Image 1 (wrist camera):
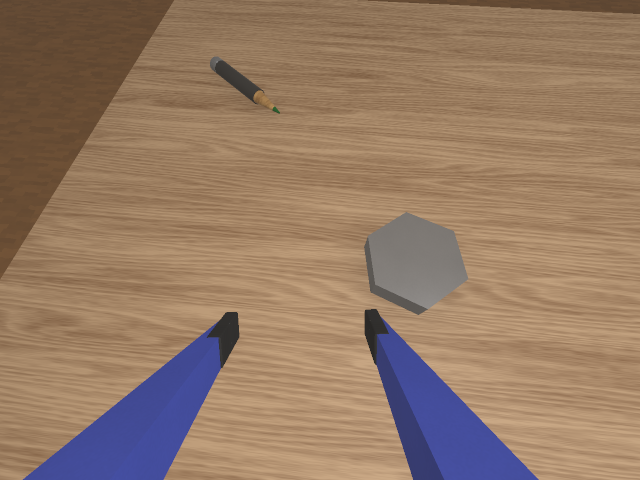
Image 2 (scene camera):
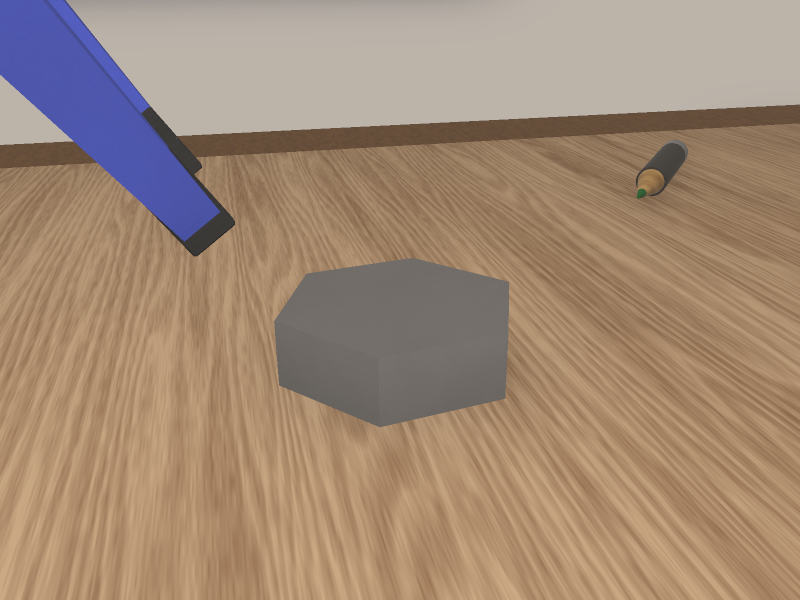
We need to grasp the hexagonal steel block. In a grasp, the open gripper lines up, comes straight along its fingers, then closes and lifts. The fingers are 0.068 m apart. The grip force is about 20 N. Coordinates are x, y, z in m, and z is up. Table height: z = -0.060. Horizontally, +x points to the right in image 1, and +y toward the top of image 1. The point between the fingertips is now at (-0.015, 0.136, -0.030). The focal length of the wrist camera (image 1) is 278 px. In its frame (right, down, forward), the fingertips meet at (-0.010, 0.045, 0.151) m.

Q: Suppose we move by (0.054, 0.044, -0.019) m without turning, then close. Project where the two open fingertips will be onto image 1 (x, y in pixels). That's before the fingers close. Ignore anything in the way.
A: (335, 260) and (437, 258)

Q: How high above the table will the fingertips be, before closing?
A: 0.011 m

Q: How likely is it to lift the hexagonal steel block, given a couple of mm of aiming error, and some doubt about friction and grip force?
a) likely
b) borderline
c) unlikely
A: c

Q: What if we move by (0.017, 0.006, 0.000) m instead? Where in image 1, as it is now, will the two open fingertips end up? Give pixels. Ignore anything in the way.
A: (272, 312) and (395, 310)

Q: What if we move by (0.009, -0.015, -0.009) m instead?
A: (256, 356) and (380, 353)

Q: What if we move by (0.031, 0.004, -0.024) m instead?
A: (299, 324) and (408, 322)

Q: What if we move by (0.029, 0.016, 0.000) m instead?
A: (293, 296) and (413, 293)

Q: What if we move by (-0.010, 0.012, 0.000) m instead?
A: (223, 302) and (344, 299)

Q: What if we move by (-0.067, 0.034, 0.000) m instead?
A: (133, 265) and (248, 263)
